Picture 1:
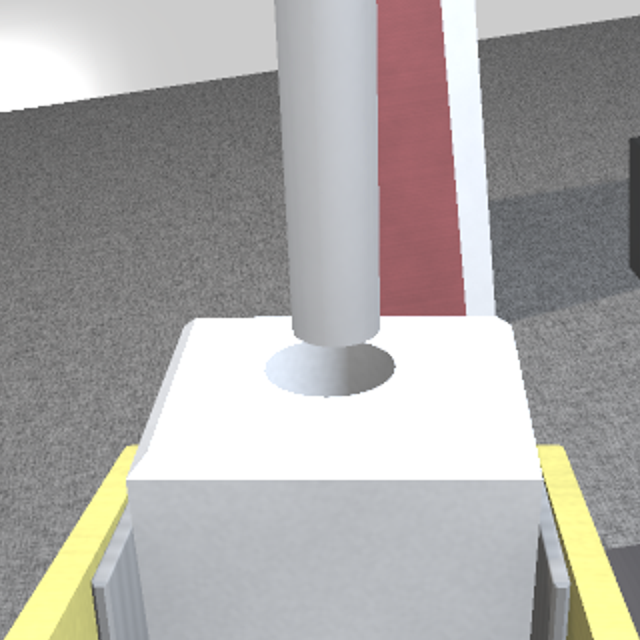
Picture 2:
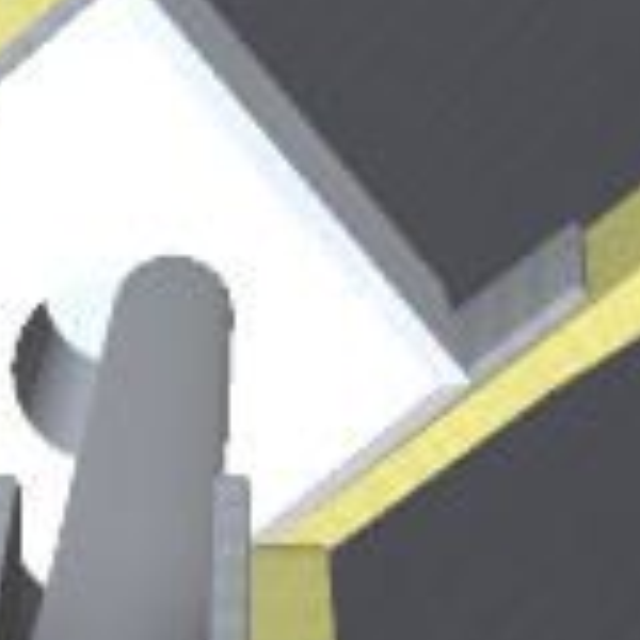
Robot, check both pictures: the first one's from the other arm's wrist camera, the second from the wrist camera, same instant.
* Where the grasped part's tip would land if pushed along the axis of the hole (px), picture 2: (175, 292)

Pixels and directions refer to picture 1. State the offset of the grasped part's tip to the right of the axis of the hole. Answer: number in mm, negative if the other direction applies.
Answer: 0.7

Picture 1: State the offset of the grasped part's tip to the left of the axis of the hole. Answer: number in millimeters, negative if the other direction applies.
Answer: -0.7
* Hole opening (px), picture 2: (107, 371)
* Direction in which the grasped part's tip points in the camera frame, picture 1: [0.02, 0.85, 0.53]
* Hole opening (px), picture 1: (330, 366)
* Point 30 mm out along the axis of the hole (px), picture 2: (81, 488)
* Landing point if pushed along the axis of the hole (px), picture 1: (338, 400)
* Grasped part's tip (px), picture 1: (336, 328)
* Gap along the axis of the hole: 7.0 mm

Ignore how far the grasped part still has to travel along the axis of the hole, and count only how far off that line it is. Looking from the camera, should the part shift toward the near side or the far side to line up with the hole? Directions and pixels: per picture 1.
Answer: Far side

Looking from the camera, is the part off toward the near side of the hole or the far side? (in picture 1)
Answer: Near side
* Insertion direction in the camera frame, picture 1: [0.01, 0.85, 0.53]
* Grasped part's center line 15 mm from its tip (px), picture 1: (330, 154)
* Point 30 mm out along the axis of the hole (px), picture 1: (318, 32)
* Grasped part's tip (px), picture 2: (173, 314)
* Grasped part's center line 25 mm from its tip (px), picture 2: (159, 408)
